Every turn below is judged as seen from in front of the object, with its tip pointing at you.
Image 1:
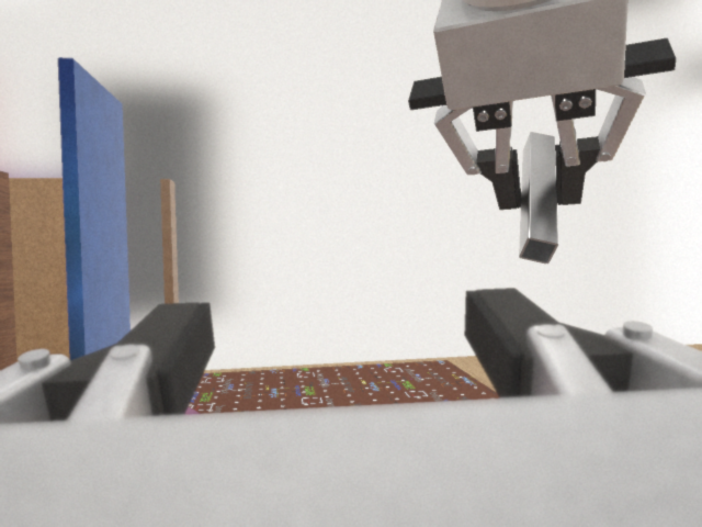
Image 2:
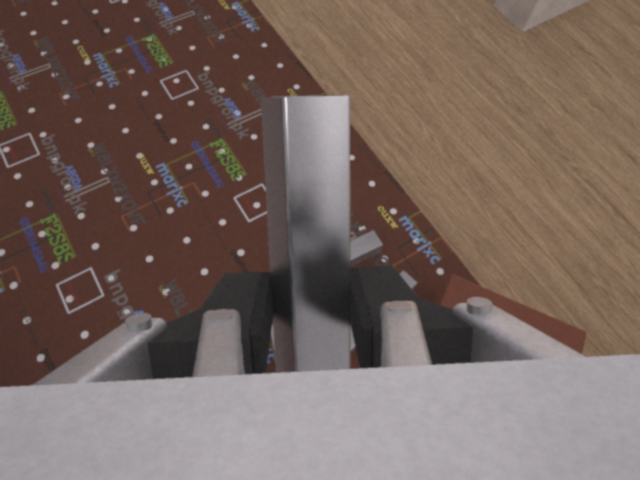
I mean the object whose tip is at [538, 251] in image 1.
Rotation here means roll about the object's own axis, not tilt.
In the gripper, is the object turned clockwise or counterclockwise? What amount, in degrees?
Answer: Clockwise, 21.5°
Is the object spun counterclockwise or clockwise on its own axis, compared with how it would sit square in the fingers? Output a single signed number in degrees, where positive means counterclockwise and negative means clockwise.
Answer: -21.5
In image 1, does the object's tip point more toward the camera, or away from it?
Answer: Toward
